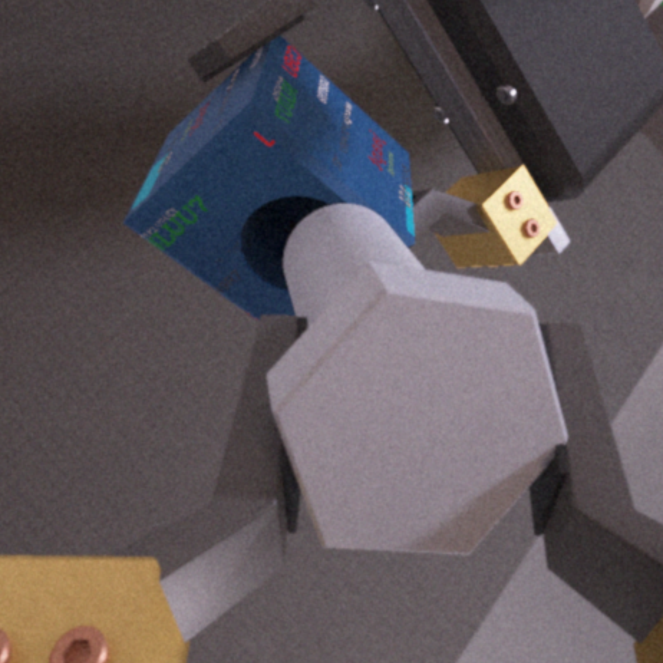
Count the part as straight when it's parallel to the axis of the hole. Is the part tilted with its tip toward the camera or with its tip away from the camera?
It's tilted 19.0° with its tip away from the camera.

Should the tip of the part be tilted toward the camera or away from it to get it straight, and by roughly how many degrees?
Toward the camera, 19.0°

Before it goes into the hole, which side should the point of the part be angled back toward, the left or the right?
It should be angled back toward the right.

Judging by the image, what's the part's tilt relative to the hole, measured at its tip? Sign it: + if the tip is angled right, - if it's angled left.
-9.3°

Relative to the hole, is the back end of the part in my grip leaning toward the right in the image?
Yes

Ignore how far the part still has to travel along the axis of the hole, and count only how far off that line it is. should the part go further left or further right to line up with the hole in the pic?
further left

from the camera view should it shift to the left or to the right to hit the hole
to the left

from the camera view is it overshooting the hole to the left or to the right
to the right

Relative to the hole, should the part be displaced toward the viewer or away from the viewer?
Away from the viewer

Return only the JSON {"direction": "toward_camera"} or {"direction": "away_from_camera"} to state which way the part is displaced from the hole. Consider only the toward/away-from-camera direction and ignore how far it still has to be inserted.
{"direction": "toward_camera"}
